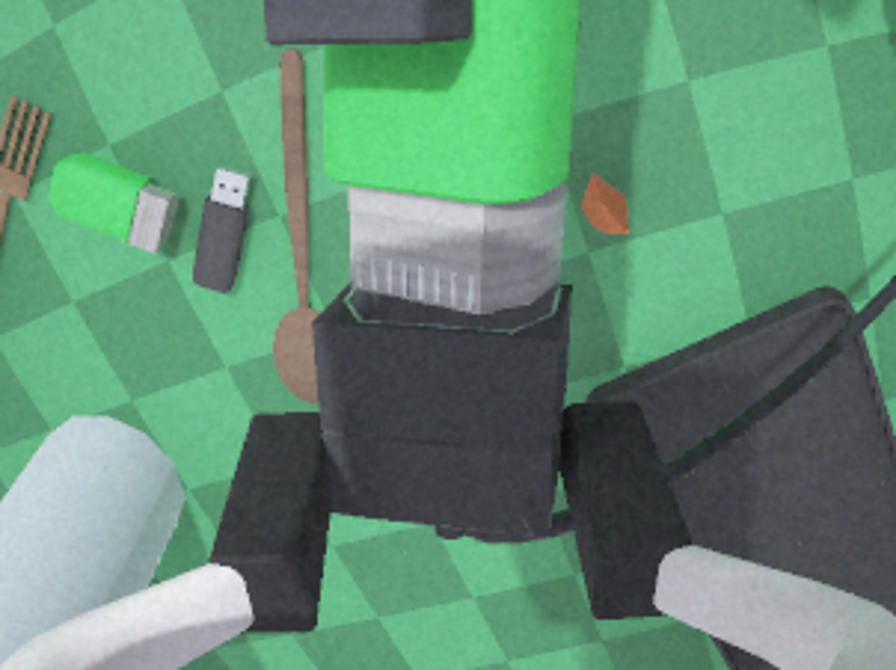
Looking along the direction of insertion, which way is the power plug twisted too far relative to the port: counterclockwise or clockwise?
clockwise
